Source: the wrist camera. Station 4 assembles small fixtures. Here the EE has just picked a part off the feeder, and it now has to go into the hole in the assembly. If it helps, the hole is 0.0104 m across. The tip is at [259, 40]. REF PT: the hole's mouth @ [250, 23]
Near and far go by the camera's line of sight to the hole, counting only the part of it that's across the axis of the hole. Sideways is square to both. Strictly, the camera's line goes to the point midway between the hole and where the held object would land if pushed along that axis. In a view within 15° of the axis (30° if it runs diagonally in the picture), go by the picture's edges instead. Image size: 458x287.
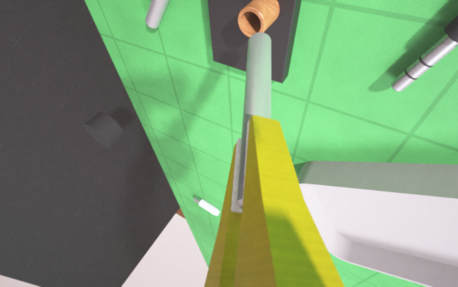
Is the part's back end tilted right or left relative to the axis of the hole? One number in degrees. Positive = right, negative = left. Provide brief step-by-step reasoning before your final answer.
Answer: Tip at [259, 40]
30 mm back along its center line: [257, 93]
If it were straight, that would be at [224, 79]
The difference has a component of 33.3 px right
At about 2.68 px/mm, that's 33.3 / 2.68 = 12.4 mm
Its back end leans asin(12.4 / 30) = 24° that way, so its tip points left
So: 24
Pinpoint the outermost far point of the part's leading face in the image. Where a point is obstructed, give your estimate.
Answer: [254, 46]
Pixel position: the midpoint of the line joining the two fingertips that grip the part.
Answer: [254, 132]
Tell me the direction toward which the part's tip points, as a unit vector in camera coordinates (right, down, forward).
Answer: [0.09, -0.86, 0.50]
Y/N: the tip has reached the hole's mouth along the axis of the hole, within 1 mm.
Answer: no
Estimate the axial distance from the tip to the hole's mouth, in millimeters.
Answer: 7.1
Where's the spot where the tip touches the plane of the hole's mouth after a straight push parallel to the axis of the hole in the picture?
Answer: [266, 32]
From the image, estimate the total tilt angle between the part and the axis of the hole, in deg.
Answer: 26
